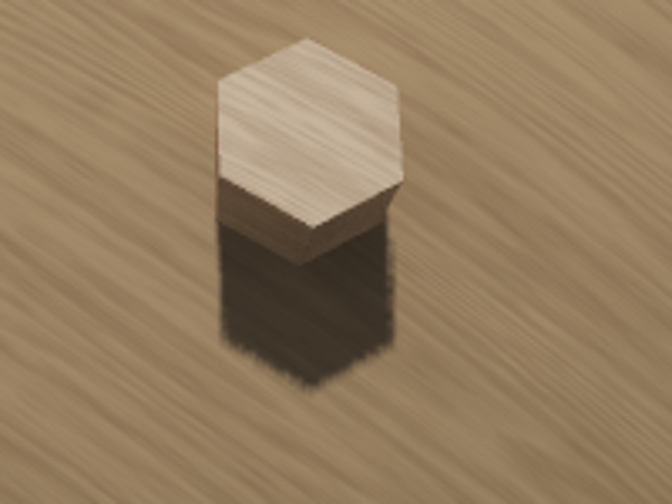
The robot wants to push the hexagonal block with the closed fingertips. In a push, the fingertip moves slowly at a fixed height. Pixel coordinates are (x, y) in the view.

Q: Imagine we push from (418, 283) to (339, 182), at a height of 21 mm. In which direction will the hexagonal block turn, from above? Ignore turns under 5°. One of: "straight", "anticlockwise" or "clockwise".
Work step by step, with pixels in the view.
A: In the view, it goes mostly up.
The center of mass is at (303, 154). Projected to the push's height, it's at (306, 145).
The push's line passes through the center of mass.
Pushing up, through the center of mass, slides it with almost no turn.
Answer: straight
